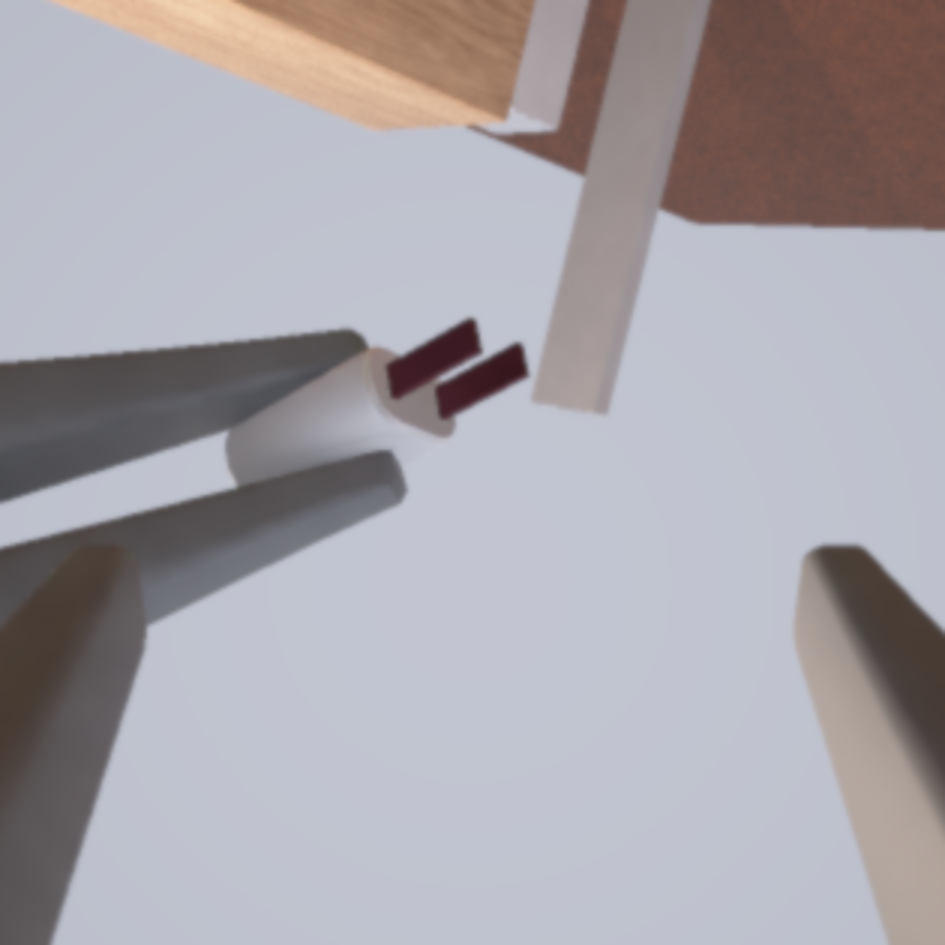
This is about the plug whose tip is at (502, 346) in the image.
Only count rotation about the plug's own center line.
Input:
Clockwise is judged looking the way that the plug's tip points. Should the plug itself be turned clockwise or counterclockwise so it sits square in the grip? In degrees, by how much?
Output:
Clockwise, 7°

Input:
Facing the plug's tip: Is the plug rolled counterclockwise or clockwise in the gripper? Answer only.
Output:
Clockwise

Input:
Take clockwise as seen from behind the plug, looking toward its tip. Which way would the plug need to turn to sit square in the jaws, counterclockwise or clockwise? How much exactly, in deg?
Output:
Clockwise, 7°
